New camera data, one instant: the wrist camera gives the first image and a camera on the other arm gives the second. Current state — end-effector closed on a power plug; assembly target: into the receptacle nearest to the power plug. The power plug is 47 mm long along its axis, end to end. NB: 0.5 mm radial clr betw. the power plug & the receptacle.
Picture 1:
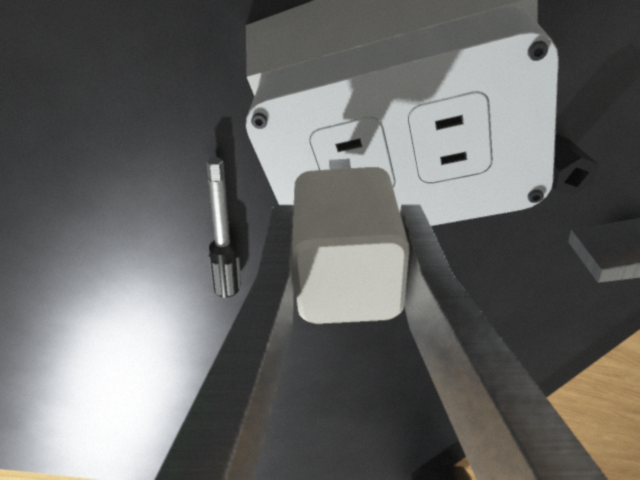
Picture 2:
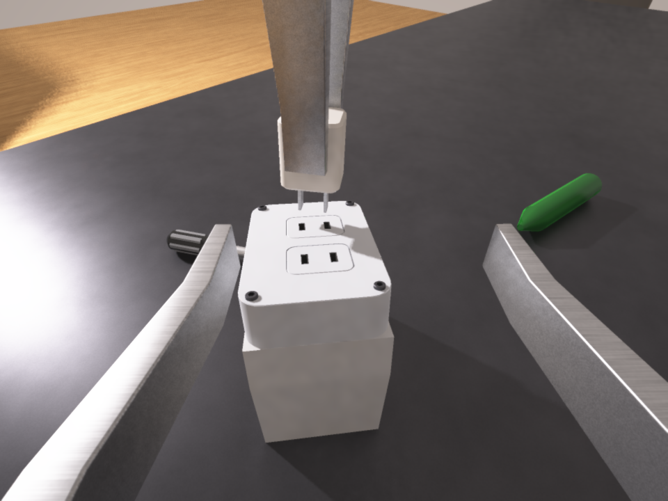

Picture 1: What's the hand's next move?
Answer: Swing the power plug's back end 5° left and 4° away from the camera, pivoting on its tip. Turn it 13° counterclockwise, as seen from its back end. Shift the power plug 4.2 mm right and 1.3 mm toward the camera. Then guide it straight in.
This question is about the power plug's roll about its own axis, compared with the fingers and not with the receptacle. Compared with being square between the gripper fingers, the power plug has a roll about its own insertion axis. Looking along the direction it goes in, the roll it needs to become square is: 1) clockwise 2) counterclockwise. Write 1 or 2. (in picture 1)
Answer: 1
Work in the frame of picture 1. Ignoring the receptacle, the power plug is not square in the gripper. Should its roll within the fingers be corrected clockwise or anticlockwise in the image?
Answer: Clockwise
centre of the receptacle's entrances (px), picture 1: [353, 162]
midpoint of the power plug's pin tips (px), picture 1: [339, 178]
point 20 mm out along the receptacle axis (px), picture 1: [353, 200]
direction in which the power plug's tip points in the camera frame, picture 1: [-0.02, -0.63, 0.78]
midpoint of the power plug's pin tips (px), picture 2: [313, 208]
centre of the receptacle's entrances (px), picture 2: [314, 225]
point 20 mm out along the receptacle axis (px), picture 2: [312, 188]
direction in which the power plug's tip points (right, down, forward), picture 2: [-0.05, 0.80, 0.60]
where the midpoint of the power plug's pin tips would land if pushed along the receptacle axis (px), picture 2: [313, 222]
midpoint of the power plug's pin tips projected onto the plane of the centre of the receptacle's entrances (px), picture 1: [340, 165]
